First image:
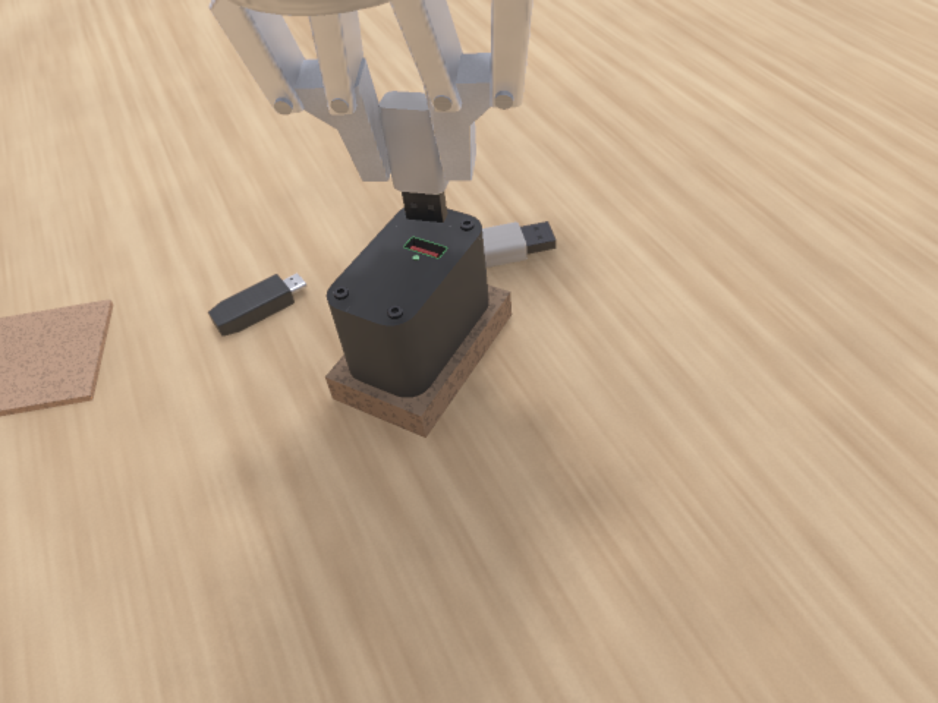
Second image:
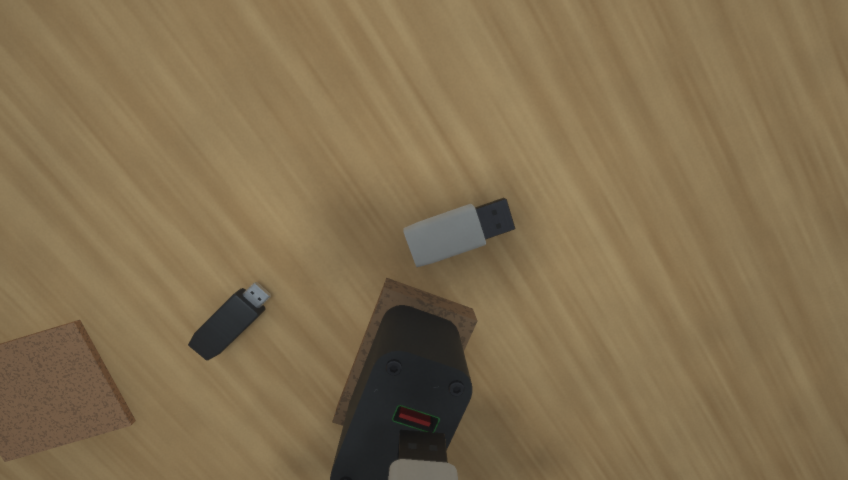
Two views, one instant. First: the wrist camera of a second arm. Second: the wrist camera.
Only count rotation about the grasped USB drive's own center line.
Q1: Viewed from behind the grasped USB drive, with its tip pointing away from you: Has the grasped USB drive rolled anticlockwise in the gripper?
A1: no
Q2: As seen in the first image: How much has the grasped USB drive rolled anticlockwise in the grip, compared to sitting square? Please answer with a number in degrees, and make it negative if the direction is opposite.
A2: -7
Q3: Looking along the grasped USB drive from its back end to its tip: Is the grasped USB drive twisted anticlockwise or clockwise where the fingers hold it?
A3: clockwise
